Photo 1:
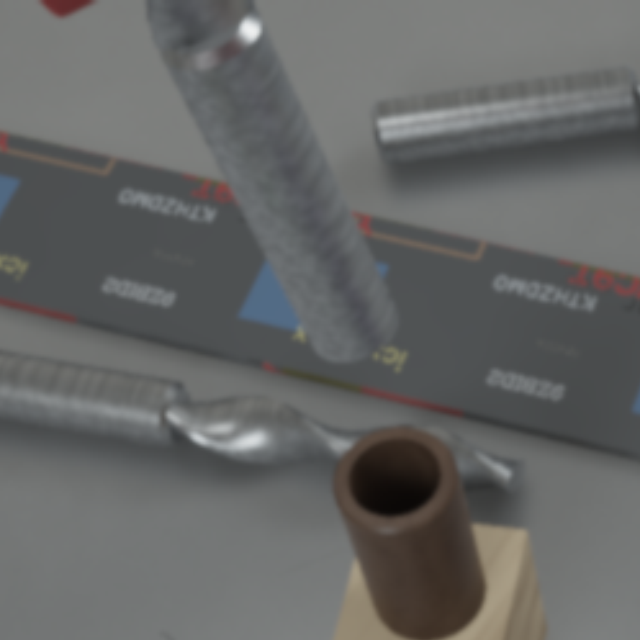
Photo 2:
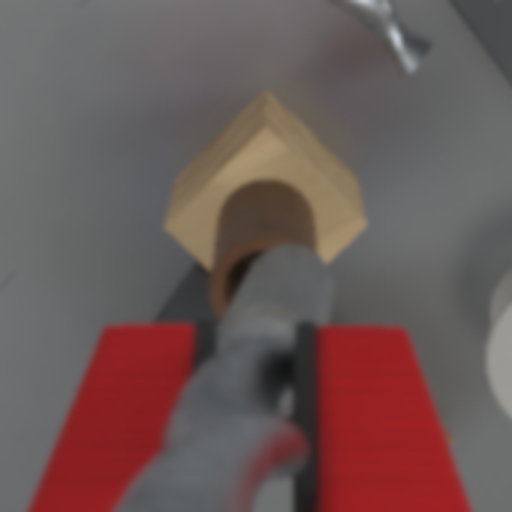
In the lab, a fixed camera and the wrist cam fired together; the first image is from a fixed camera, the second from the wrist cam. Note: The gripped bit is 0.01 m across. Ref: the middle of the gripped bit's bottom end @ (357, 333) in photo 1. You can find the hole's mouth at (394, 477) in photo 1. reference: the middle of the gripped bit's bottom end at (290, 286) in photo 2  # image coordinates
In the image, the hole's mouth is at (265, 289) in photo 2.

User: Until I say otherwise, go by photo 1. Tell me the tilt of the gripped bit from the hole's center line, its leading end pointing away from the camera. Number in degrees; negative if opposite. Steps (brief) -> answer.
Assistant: If it were straight, the gripped bit would be seen about 38° from end-on
It's seen about 48° from end-on
Its tail end leans 48 - 38 = 10° farther from the camera, so its leading end points closer to the camera
So: -10
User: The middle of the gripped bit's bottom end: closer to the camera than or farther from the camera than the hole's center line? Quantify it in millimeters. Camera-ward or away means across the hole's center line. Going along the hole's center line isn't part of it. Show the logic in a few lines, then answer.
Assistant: Photo 1: leading end at (357, 333), hole at (394, 477)
Photo 2: leading end at (290, 286), hole at (265, 289)
Let g be the gap along the axis, d the offset away from photo 1's camera, and s the offset to the right in photo 1
s ≈ 0.7 mm
In photo 1 it looks 16.1 mm out along the axis: 0.56 g + 0.83 d = 16.1
In photo 2 it looks -0.4 mm out along the axis: 0.34 g - 0.9 d + 0.28 s = -0.4
Solving: g = 17.8 mm, d = 7.4 mm
So: farther, 7.4 mm
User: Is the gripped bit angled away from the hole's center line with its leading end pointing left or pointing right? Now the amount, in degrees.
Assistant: right, 7°
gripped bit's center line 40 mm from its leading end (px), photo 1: (214, 43)
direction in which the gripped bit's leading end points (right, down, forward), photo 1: [0.20, 0.56, 0.81]
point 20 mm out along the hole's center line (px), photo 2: (265, 350)
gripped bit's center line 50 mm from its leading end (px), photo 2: (256, 385)
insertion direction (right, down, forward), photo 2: [-0.06, -0.14, 0.99]
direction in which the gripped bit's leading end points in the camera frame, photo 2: [0.01, 0.04, 1.00]
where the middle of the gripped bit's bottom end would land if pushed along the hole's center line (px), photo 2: (288, 238)
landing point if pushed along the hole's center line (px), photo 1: (385, 425)
